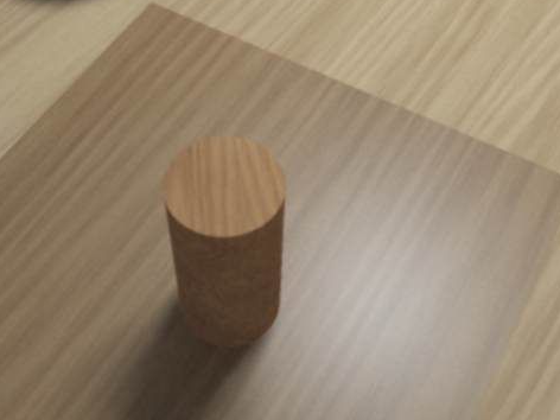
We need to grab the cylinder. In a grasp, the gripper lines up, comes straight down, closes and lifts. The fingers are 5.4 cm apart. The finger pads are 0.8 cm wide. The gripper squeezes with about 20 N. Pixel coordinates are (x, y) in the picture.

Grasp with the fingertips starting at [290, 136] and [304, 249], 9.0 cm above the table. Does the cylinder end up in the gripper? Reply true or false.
false
